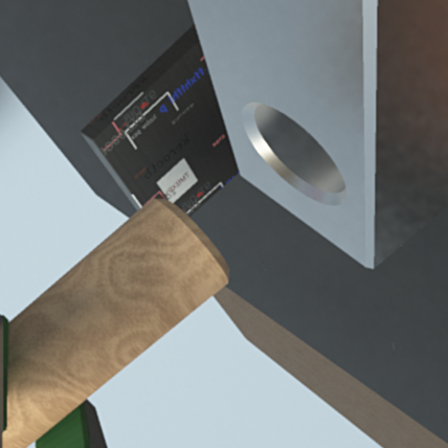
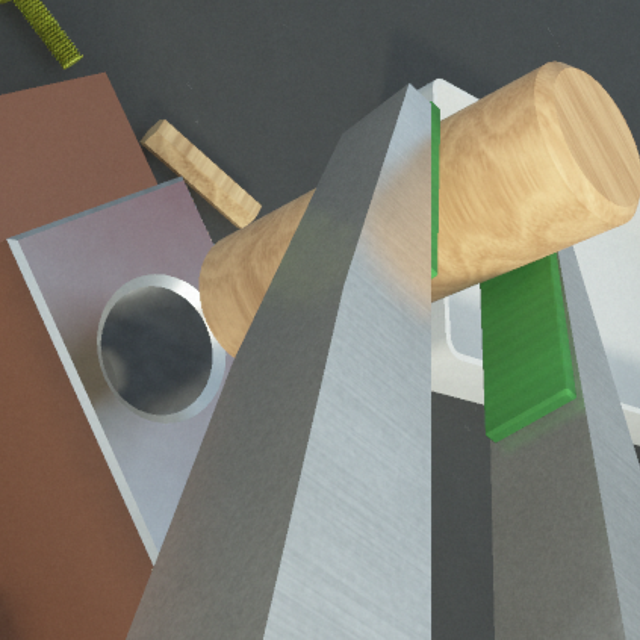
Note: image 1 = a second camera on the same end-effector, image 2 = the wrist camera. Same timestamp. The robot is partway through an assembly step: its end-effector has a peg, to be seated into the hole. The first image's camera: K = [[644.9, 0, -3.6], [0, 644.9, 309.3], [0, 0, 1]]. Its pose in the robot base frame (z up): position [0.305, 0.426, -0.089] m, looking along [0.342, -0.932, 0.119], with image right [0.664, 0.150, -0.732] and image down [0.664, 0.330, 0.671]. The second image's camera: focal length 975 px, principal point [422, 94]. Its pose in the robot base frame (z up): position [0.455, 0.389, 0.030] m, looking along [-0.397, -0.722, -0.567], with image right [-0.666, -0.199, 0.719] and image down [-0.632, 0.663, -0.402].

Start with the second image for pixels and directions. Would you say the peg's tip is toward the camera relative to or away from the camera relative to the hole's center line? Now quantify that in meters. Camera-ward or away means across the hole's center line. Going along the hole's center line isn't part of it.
Away, 0.0015 m
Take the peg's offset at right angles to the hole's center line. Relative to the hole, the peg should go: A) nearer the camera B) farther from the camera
A
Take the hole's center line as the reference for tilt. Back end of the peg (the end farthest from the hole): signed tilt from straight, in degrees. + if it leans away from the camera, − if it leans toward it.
2.2°
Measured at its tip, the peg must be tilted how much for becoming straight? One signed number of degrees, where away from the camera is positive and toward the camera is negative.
+2.2°
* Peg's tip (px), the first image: [195, 235]
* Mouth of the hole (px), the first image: [291, 155]
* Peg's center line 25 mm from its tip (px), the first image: [113, 304]
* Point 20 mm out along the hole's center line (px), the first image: [223, 215]
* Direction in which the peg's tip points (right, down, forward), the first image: [0.75, -0.65, -0.15]
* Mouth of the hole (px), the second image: [164, 346]
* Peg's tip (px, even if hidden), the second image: [248, 302]
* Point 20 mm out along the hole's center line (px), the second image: [222, 320]
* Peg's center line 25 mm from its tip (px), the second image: [337, 260]
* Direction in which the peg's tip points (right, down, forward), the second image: [-0.74, 0.42, 0.53]
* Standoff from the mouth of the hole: 0.0273 m
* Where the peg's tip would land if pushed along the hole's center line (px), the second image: [168, 338]
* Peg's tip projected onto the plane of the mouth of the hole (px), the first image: [286, 154]
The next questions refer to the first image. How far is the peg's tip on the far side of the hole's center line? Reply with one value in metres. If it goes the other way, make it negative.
0.0017
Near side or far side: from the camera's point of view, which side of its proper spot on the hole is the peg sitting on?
Far side
